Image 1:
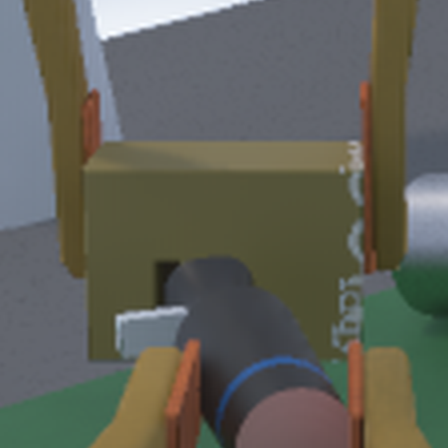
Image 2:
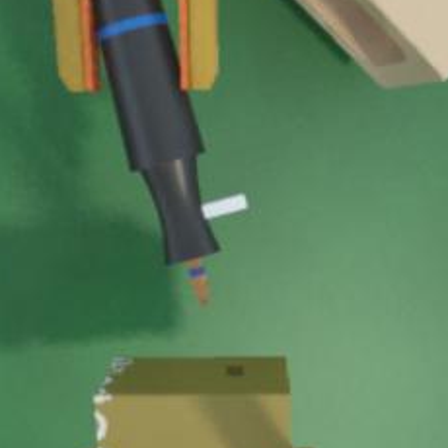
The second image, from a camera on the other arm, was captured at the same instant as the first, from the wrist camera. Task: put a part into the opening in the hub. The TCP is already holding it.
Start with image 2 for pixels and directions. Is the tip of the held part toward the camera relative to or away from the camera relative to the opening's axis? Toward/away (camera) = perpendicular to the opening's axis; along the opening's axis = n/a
Toward

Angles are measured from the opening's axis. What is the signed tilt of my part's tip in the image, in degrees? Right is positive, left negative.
14°

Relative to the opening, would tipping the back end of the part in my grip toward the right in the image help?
Yes

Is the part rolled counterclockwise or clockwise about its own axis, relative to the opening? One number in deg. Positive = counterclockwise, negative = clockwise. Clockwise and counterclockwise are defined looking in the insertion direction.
+4

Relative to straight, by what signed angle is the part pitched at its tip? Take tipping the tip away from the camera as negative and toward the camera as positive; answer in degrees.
+4°

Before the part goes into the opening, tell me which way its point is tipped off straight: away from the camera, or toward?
Toward
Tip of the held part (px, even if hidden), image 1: (198, 282)
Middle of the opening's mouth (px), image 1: (167, 285)
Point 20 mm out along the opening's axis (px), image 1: (144, 342)
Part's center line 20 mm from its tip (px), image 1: (240, 353)
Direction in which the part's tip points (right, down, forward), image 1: [-0.22, -0.30, 0.93]
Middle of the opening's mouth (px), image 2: (234, 370)
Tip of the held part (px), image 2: (206, 305)
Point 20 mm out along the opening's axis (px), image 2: (232, 227)
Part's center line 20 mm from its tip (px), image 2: (166, 156)
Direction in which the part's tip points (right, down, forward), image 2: [0.25, 0.92, 0.29]
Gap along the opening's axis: 10.0 mm
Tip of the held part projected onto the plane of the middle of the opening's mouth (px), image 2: (207, 376)
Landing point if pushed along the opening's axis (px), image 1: (206, 257)
